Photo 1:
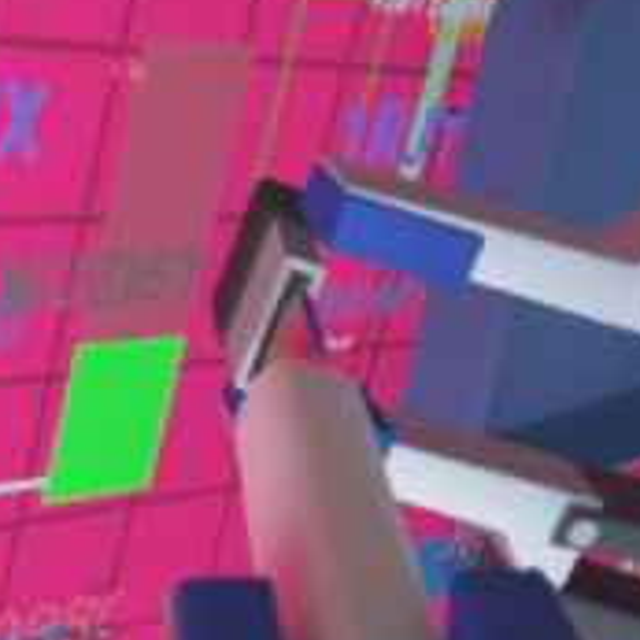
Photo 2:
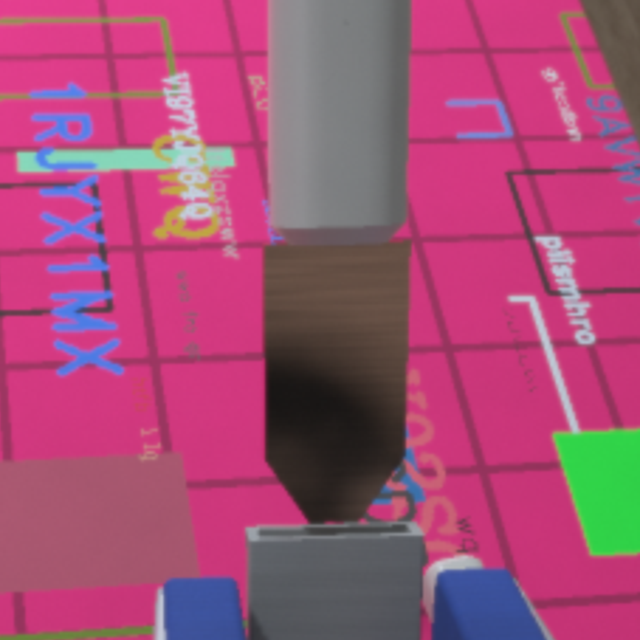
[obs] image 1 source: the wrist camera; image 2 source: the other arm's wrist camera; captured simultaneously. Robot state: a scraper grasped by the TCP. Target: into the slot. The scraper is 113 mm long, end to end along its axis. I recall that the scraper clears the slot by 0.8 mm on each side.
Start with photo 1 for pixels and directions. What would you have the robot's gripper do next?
It's lined up and straight, so slide it straight in.
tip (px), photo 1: (278, 330)
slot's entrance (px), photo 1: (279, 328)
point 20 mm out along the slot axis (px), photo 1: (292, 377)
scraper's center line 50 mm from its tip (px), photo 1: (310, 467)
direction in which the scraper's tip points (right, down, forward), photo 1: [-0.02, -0.44, 0.90]
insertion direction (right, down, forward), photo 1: [-0.03, -0.44, 0.90]
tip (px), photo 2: (333, 522)
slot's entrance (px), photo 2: (333, 530)
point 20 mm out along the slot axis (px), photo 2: (335, 363)
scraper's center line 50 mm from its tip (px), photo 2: (337, 76)
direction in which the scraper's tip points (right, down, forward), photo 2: [0.03, 0.95, 0.31]
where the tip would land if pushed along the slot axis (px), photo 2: (333, 530)
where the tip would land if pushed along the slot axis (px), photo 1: (277, 328)
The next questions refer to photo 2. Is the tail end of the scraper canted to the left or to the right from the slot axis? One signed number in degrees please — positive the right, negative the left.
0
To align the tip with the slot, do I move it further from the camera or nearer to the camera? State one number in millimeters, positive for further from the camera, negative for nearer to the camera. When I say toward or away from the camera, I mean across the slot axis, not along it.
0
